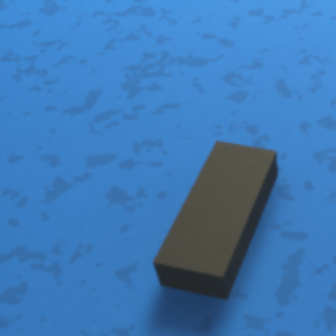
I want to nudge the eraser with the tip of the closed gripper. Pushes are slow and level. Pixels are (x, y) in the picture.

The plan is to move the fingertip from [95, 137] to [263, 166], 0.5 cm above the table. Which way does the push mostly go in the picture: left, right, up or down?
right

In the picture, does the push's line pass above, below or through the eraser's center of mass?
Above it

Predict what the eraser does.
It slides, and turns clockwise by about 40° (seen from above).
